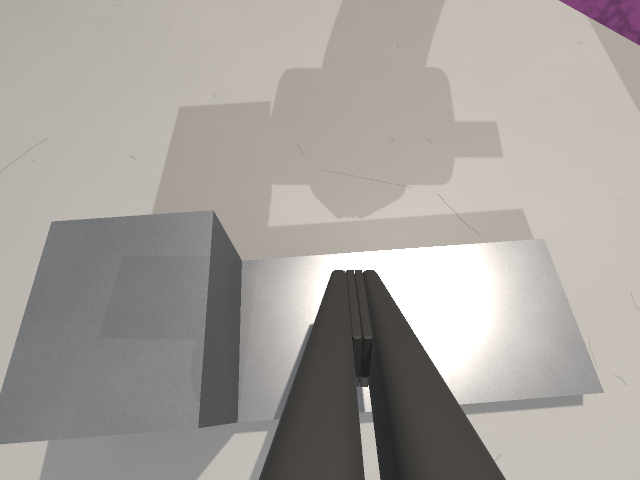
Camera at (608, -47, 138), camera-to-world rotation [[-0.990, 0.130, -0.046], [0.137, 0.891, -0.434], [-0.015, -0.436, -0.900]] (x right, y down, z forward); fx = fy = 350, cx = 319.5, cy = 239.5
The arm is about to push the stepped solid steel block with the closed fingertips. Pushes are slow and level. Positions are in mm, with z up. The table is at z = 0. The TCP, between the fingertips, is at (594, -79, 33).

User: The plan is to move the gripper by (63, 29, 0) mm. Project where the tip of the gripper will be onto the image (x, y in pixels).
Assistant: (137, 428)

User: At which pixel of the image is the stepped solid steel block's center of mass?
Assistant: (253, 328)

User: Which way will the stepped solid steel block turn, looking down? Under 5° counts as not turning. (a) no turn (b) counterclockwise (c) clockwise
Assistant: c
